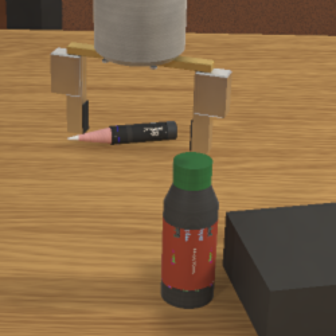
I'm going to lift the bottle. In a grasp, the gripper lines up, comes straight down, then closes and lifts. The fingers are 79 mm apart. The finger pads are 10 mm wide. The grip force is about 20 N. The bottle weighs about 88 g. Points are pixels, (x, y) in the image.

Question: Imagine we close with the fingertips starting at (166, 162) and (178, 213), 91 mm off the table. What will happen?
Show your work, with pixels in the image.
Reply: Way in: clear.
The fingers overlap it by 22 mm from their tips.
They meet a corner or a slope.
That's too steep for friction to hold.
Answer: It slips out as the fingers close.
